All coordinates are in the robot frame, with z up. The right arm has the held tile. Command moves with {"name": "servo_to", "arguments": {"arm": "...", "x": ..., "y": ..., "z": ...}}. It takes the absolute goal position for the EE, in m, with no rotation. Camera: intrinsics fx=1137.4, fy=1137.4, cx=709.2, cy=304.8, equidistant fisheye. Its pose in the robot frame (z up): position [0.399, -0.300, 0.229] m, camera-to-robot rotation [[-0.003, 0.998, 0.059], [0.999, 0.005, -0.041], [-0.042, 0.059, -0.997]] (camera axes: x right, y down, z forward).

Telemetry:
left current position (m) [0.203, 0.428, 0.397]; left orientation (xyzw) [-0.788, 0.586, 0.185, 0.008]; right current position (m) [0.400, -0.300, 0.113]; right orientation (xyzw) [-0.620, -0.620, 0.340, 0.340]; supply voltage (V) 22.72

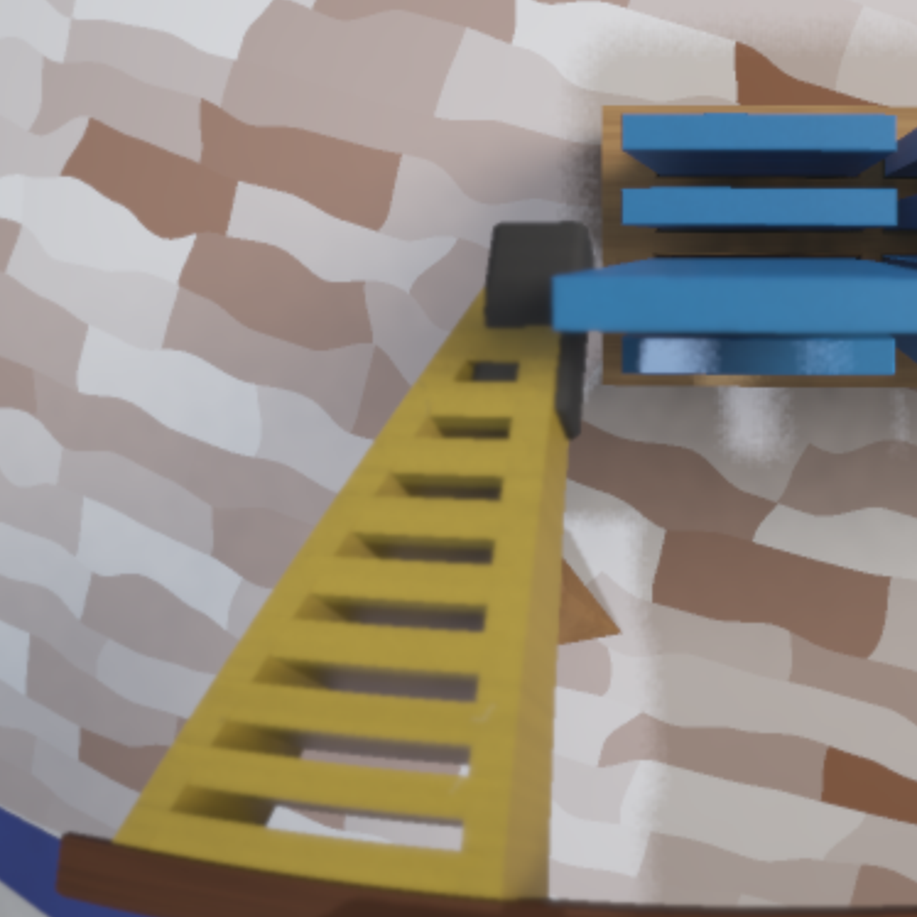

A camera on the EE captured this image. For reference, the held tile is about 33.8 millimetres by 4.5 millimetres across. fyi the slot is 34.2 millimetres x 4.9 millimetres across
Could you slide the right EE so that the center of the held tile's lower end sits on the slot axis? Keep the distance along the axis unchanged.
{"name": "servo_to", "arguments": {"arm": "right", "x": 0.400, "y": -0.300, "z": 0.113}}
